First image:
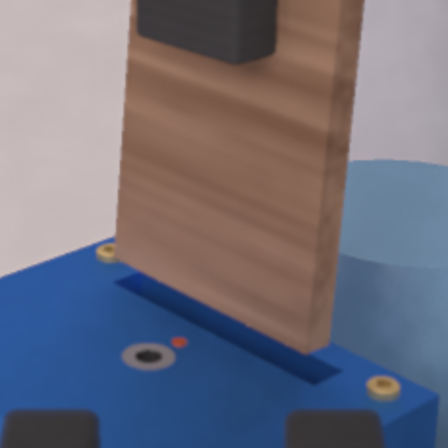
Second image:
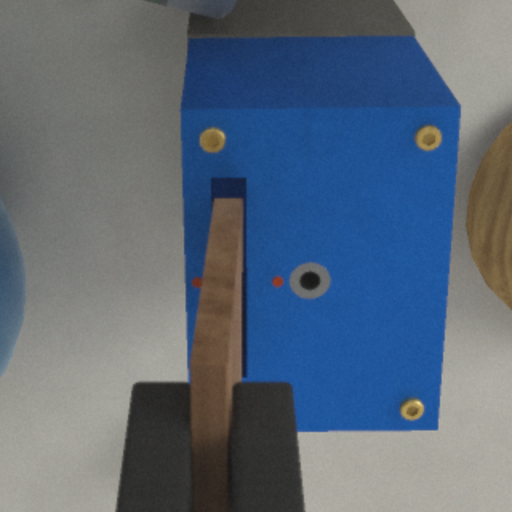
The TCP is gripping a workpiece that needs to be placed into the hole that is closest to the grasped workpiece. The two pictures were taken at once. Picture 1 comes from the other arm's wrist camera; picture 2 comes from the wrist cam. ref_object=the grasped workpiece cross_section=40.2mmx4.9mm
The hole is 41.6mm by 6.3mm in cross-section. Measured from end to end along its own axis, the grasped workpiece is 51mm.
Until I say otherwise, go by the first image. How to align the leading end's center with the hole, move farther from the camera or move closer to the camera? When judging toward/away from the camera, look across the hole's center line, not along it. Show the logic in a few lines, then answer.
The first image: leading end at (215, 300), hole at (222, 324)
The second image: leading end at (228, 298), hole at (229, 281)
Let g be the gap along the axis, d the offset away from the first image's camera, and s the offset to the right in the first image
s ≈ -1.1 mm
In the first image it looks 3.5 mm out along the axis: 0.89 g + 0.46 d = 3.5
In the second image it looks -0.3 mm across the axis (right is positive): -0.73 d - 0.69 s = -0.3
Solving: g = 3.2 mm, d = 1.5 mm
Answer: Closer
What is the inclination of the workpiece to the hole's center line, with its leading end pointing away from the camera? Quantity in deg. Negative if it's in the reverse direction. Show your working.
Leading end at (215, 300)
30 mm back along its center line: (232, 106)
If it were straight, that would be at (224, 108)
The difference has a component of 2.9 px farther from the camera
At about 2.39 px/mm, that's 2.9 / 2.39 = 1.2 mm
Its rear end leans asin(1.2 / 30) = 2° that way, so its leading end points closer to the camera
Answer: -2
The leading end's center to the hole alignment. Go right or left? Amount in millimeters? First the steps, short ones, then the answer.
Leading end at (215, 300), hole at (222, 324)
Gap along the axis ≈ 3.2 mm
Pushed straight in, it lands at (214, 319)
Its miss has a component of 7.6 px left
Scale that way ≈ 6.78 px/mm
Offset = 7.6 / 6.78 = 1.1 mm
Answer: Right, 1.1 mm
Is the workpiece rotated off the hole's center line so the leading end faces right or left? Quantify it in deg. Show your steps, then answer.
Leading end at (215, 300)
30 mm back along its center line: (232, 106)
If it were straight, that would be at (224, 108)
The difference has a component of 7.2 px right
At about 7.02 px/mm, that's 7.2 / 7.02 = 1.0 mm
Its rear end leans asin(1.0 / 30) = 2° that way, so its leading end points left
Answer: Left, 2 degrees
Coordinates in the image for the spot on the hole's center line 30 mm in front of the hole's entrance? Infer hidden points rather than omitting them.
(231, 133)
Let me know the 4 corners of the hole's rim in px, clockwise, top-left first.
(112, 282), (142, 270), (344, 371), (314, 386)
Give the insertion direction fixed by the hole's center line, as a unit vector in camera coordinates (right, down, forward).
[-0.04, 0.96, 0.28]
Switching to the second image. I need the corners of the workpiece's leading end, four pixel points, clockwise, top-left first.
(214, 197), (242, 198), (241, 392), (215, 392)
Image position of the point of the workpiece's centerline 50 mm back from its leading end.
(210, 484)
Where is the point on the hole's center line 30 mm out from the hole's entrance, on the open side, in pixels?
(230, 374)
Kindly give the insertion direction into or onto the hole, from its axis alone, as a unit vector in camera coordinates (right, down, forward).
[0.00, -0.34, 0.94]
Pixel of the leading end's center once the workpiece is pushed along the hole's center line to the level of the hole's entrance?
(228, 290)
